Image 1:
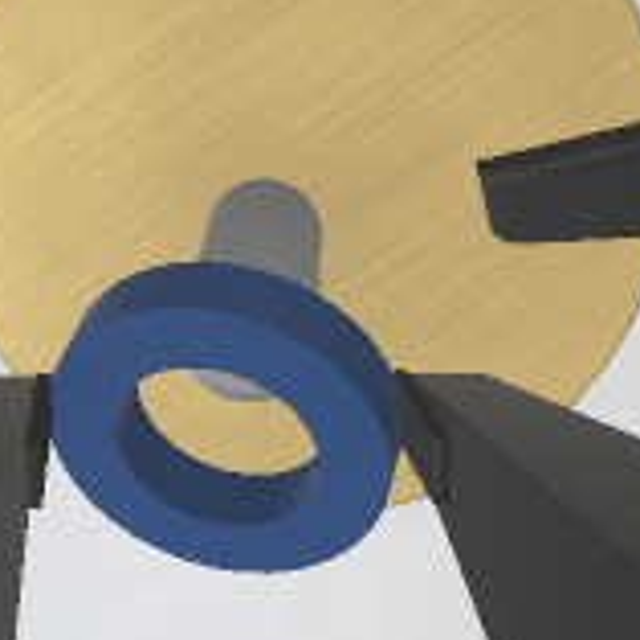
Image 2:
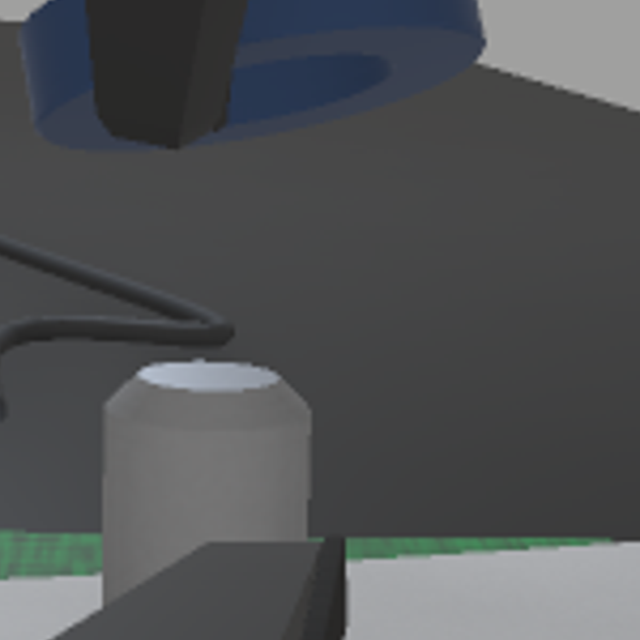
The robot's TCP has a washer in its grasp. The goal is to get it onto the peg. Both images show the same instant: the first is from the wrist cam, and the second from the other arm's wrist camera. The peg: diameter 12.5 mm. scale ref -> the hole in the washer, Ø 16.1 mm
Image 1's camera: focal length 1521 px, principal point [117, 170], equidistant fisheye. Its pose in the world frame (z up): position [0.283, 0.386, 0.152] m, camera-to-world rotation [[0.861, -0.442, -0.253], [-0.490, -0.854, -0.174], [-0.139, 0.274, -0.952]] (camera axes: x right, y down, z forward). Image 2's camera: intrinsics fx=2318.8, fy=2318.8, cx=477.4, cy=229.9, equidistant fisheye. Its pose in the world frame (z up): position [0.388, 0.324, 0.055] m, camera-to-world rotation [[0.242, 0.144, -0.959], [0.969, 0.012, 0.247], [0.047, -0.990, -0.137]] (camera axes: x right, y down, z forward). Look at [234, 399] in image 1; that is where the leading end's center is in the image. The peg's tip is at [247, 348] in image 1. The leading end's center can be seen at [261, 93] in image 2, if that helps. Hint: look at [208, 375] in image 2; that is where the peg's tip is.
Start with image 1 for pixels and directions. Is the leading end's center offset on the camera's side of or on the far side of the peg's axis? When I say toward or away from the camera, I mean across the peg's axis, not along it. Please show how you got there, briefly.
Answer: Image 1: leading end at [234, 399], peg at [247, 348]
Image 2: leading end at [261, 93], peg at [208, 375]
Let g be the gap along the axis, d the offset away from image 1's camera, and s the offset to the right in image 1
s ≈ -0.3 mm
In image 1 it looks 4.1 mm out along the axis: 0.39 g + 0.92 d = 4.1
In image 2 it looks 16.7 mm out along the axis: 0.98 g + 0.1 d - 0.18 s = 16.7
Solving: g = 17.3 mm, d = -2.9 mm
Final answer: camera's side
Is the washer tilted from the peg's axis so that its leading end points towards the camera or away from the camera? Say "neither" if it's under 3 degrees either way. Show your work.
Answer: Leading end at [234, 399]
10 mm back along its center line: [199, 488]
If it were straight, that would be at [225, 457]
The difference has a component of 39.7 px away from the camera
At about 12.19 px/mm, that's 39.7 / 12.19 = 3.3 mm
Its tail end leans asin(3.3 / 10) = 19° that way, so its leading end points towards the camera
Final answer: towards
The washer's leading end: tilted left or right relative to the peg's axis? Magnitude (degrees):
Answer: 9 degrees right
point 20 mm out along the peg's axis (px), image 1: [231, 447]
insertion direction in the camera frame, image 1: [0.14, -0.27, 0.95]
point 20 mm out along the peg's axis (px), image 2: [219, 43]
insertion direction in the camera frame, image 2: [-0.05, 0.99, 0.14]
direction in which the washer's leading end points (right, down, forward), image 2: [0.20, 0.97, -0.13]
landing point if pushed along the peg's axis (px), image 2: [251, 380]
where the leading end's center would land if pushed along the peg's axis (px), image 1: [247, 318]
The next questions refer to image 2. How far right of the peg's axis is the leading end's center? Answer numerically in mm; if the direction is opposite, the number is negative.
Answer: 2.6
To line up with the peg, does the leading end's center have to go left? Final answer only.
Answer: yes
